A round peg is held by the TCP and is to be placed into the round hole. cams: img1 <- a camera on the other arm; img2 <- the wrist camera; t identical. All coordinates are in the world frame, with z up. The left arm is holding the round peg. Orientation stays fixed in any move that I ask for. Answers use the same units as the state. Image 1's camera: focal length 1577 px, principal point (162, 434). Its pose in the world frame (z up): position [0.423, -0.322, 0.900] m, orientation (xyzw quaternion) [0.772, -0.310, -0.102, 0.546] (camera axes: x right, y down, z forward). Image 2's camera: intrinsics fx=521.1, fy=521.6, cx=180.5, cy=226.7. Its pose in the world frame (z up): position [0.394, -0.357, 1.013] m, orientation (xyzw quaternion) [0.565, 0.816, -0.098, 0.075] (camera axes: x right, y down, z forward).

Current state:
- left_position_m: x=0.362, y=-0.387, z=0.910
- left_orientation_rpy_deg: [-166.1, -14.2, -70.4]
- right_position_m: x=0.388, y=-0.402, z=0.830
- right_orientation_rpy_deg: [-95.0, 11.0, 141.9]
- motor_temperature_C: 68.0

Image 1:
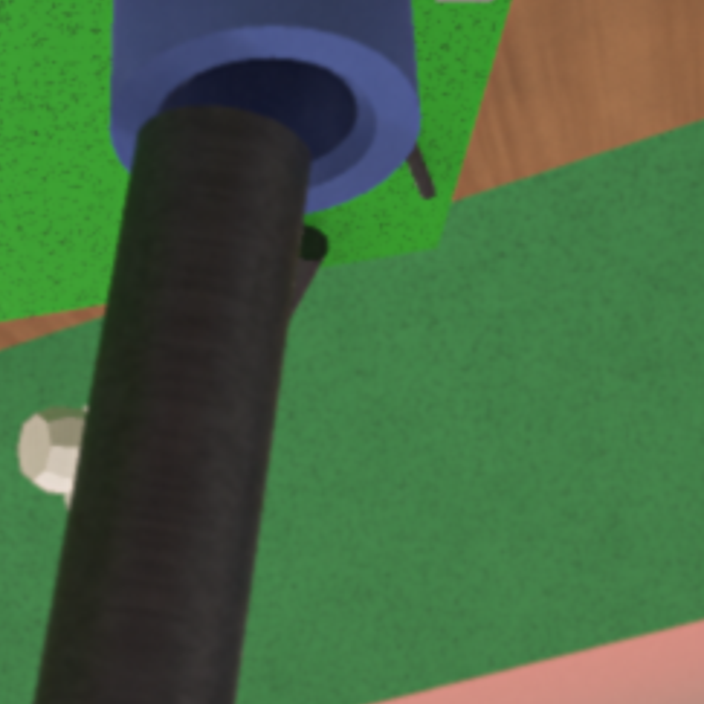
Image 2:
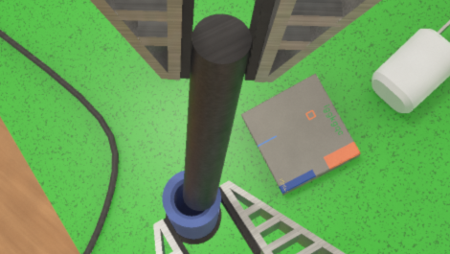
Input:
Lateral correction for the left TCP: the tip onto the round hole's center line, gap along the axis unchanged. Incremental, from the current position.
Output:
x=0.002, y=-0.002, z=0.001
